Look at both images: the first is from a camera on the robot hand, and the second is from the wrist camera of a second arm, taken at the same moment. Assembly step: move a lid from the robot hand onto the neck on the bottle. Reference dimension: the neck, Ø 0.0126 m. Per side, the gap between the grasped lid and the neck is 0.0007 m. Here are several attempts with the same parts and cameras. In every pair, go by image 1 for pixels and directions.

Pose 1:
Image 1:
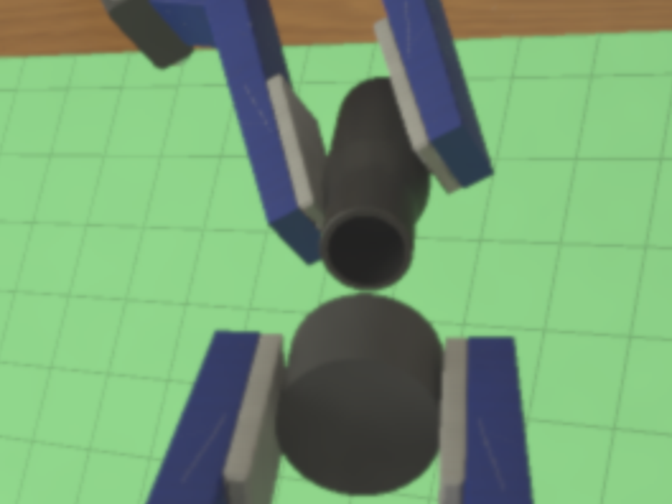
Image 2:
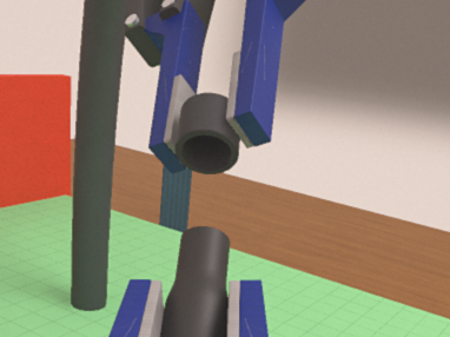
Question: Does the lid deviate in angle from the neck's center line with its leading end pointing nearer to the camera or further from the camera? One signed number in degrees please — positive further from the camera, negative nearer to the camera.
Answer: 0

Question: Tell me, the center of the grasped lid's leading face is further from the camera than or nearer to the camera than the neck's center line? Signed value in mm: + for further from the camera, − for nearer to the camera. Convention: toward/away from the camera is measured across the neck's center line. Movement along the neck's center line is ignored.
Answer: -1.4

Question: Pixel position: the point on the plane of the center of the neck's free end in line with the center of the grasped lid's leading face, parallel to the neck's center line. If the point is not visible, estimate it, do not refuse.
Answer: (383, 243)

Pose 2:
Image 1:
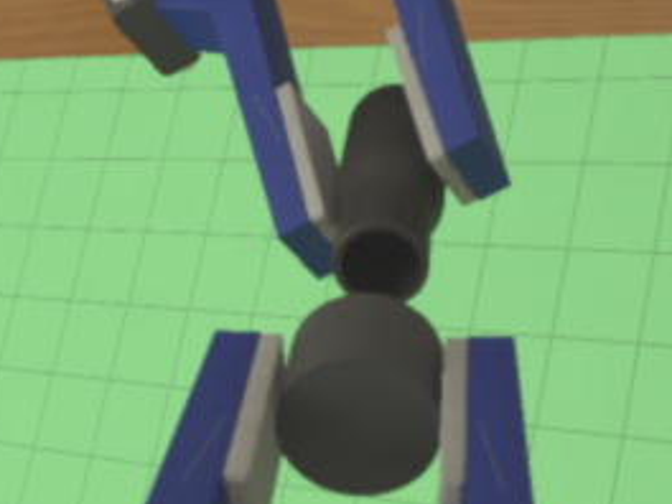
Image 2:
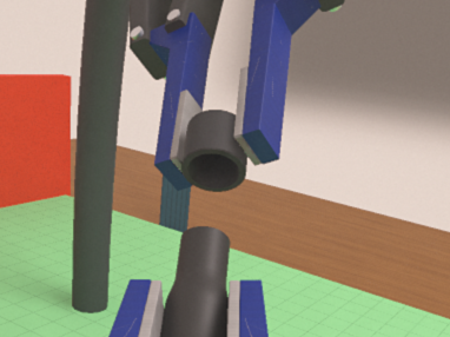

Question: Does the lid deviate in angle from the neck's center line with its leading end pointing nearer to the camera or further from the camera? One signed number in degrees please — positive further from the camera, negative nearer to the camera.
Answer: 0

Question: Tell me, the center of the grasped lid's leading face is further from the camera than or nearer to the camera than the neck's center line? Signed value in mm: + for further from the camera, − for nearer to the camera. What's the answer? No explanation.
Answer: 0.0

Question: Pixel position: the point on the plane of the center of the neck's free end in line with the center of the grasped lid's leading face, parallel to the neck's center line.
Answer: (380, 266)
